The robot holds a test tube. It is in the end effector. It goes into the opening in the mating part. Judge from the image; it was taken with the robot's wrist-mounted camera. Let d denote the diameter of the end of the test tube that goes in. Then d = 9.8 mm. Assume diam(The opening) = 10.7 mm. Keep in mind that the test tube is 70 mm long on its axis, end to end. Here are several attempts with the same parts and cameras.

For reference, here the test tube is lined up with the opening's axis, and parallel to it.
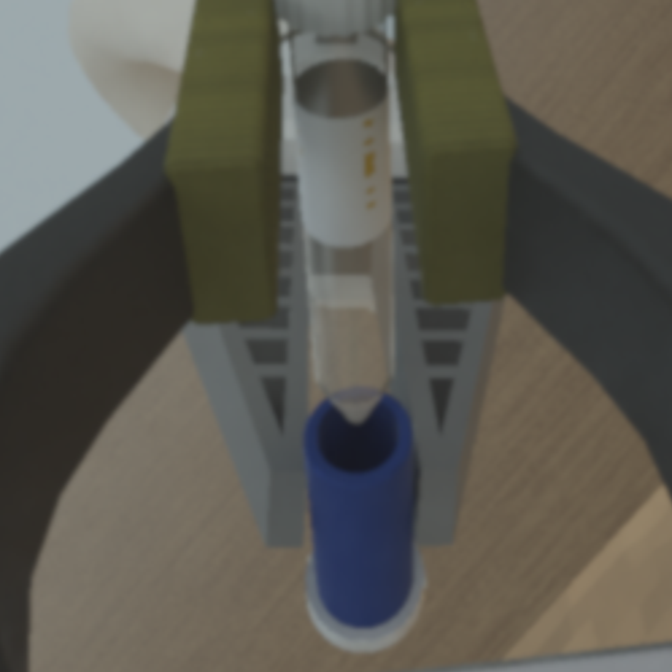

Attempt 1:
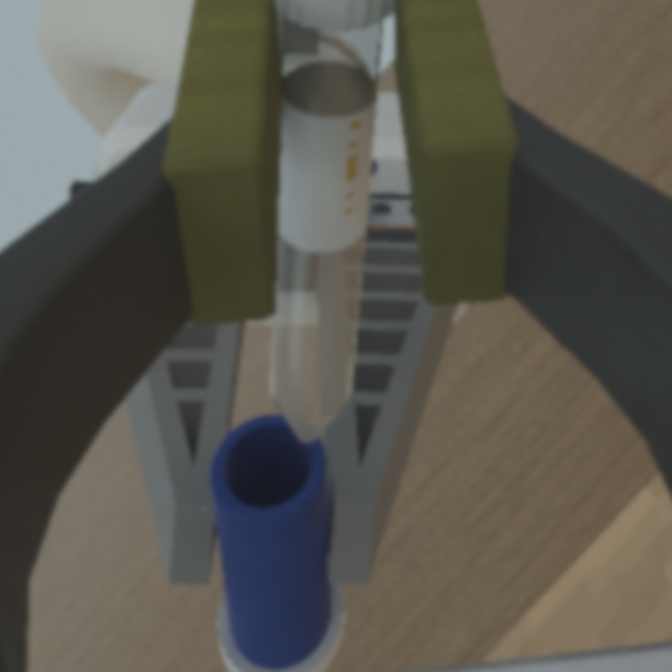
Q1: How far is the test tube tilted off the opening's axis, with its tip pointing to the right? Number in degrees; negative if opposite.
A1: -5
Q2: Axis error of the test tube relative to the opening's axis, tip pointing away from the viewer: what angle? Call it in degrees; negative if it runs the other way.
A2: -2
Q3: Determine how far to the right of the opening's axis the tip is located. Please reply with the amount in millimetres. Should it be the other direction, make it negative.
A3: 5.1
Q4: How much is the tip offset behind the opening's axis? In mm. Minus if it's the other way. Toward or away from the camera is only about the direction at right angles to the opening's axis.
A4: 1.8

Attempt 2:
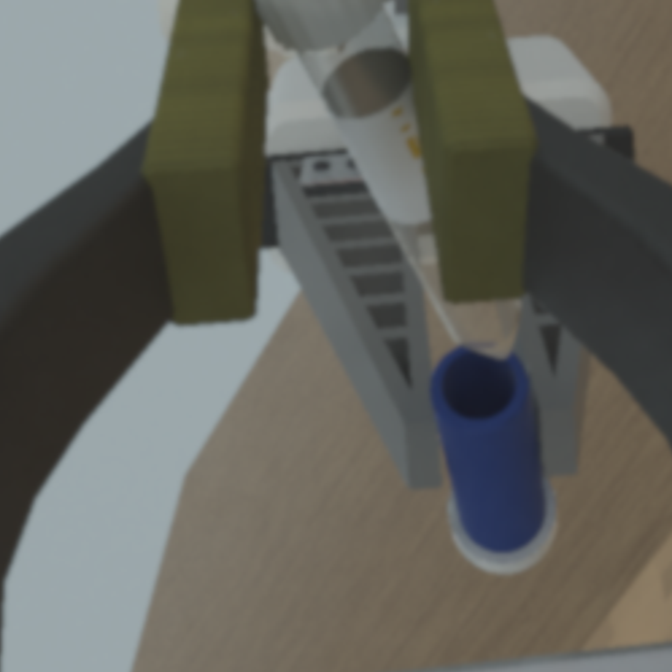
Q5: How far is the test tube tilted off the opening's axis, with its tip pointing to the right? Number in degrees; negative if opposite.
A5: 10
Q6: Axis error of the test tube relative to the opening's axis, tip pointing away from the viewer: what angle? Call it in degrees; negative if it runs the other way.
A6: 3
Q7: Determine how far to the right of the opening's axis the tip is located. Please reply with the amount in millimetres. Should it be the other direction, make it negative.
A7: 3.9
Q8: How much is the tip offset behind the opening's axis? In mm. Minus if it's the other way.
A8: -4.1

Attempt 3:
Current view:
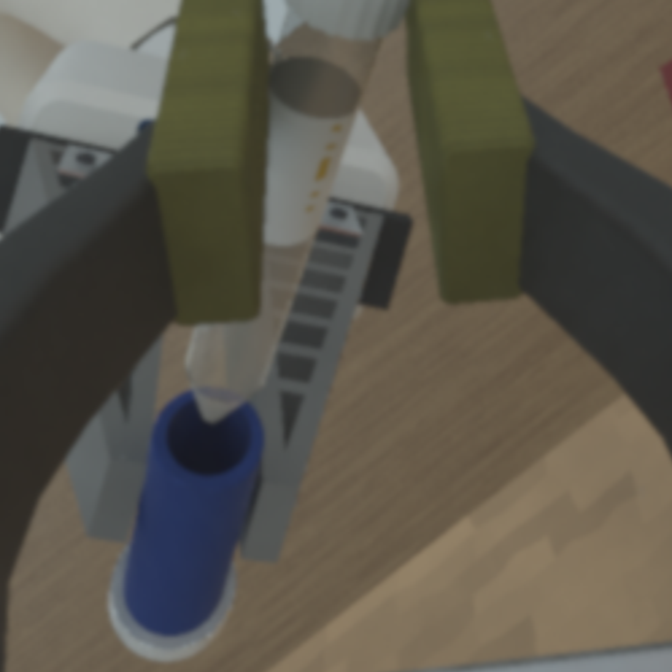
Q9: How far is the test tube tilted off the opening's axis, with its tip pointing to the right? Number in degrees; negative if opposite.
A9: -3
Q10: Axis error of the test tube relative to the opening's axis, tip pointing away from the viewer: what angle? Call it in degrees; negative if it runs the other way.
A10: 0
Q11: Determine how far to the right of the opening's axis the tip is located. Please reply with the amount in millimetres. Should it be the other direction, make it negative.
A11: -0.3
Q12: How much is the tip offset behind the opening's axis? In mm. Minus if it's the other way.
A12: 0.3

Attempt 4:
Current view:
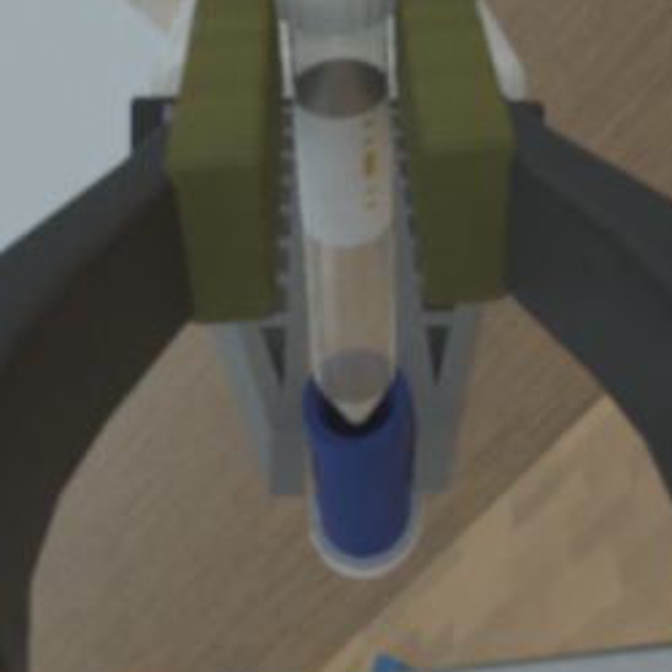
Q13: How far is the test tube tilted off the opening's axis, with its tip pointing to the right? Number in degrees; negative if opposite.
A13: -1
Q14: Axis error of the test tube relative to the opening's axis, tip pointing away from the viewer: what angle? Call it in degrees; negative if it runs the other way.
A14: -8
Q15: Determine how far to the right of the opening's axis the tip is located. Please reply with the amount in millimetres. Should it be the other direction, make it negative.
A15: 0.0
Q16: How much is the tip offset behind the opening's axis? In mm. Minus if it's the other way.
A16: -4.0

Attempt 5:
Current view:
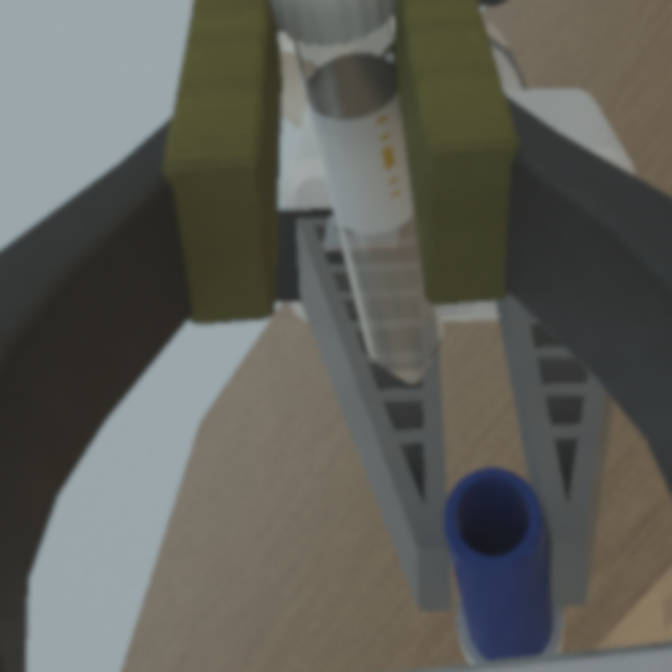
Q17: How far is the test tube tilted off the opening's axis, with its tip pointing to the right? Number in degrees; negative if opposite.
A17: -1
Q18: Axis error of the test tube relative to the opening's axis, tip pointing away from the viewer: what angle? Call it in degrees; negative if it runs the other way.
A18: 1
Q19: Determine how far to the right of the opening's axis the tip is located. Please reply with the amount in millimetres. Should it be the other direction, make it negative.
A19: -6.9
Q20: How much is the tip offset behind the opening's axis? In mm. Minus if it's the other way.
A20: 5.5

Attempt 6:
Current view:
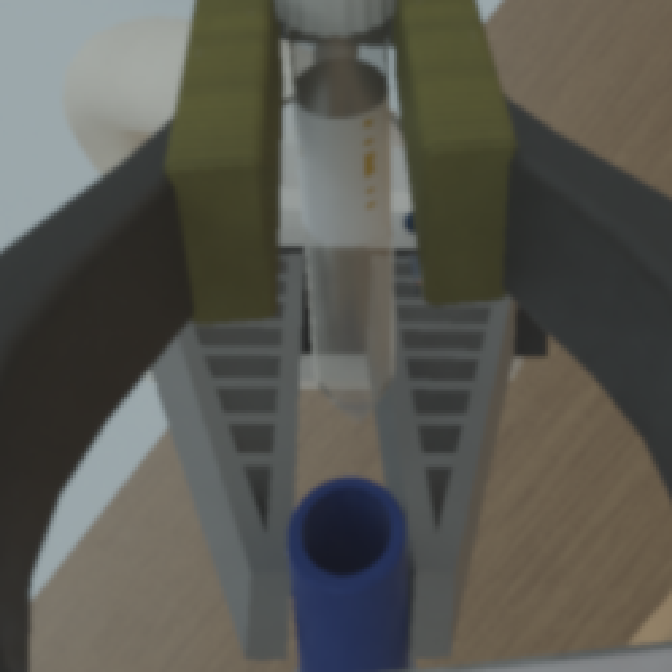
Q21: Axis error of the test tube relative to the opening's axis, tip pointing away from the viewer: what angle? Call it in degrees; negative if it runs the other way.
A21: 4
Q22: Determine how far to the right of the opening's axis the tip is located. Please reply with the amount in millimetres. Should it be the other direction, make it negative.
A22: 2.0
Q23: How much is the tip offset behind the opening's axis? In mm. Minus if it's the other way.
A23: 11.2
